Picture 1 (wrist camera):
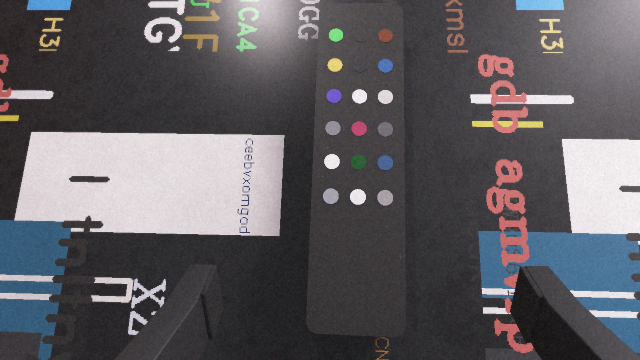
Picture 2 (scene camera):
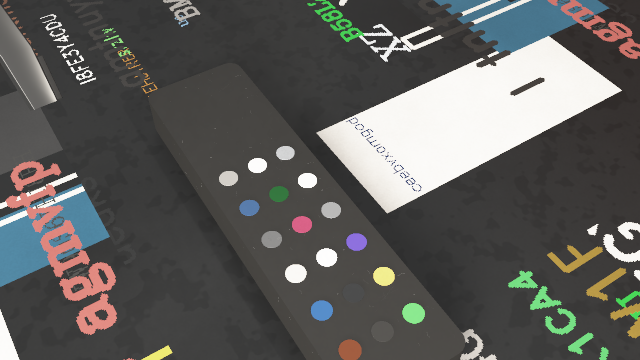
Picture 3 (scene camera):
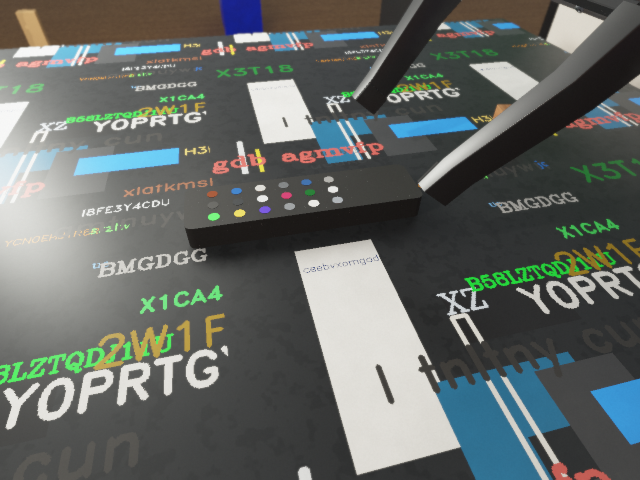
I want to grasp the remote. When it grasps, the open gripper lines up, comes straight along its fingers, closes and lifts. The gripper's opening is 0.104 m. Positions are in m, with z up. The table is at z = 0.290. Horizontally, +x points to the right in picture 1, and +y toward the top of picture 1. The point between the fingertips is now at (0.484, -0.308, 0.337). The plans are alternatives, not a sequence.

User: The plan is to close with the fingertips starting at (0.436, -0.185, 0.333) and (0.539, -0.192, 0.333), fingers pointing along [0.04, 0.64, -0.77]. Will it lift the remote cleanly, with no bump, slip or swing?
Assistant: No.

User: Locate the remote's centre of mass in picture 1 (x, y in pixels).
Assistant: (357, 158)

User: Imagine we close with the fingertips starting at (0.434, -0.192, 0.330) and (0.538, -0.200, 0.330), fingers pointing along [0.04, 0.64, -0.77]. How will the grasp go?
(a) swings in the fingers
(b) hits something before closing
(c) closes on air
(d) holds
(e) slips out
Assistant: c

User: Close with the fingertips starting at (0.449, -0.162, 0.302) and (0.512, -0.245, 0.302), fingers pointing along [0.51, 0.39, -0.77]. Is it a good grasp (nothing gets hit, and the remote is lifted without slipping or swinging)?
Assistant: No

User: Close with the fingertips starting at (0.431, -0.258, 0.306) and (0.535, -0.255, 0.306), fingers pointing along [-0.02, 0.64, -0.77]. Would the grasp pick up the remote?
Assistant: Yes.

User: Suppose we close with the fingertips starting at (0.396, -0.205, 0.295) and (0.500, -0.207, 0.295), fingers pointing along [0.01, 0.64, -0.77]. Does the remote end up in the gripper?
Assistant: No

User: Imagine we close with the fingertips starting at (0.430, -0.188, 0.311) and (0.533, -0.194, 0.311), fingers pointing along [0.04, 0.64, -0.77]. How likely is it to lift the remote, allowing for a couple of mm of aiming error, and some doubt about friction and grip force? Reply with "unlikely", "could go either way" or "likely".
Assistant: could go either way
